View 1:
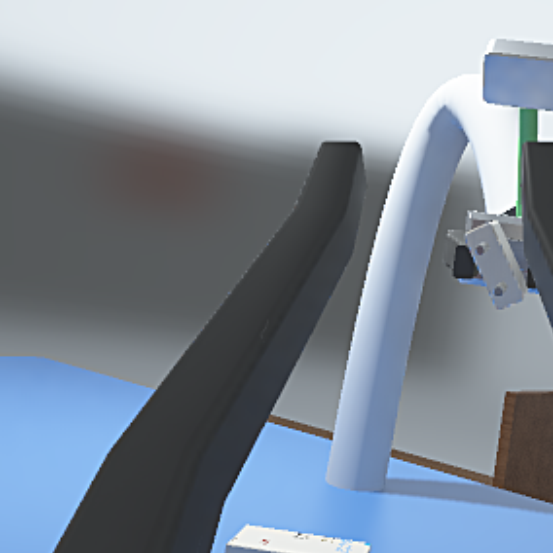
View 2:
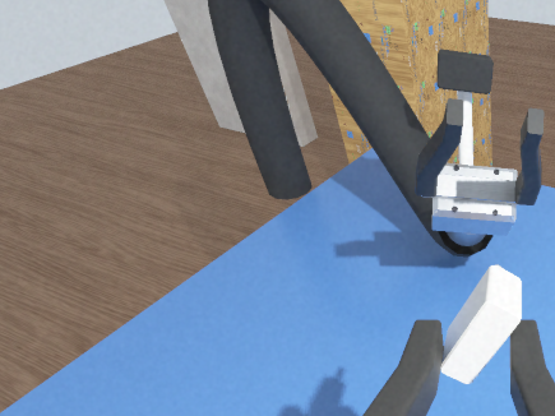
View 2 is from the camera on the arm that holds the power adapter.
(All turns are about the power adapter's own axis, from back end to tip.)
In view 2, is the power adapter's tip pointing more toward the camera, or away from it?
Away
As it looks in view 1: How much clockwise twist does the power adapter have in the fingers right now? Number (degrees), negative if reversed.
-32
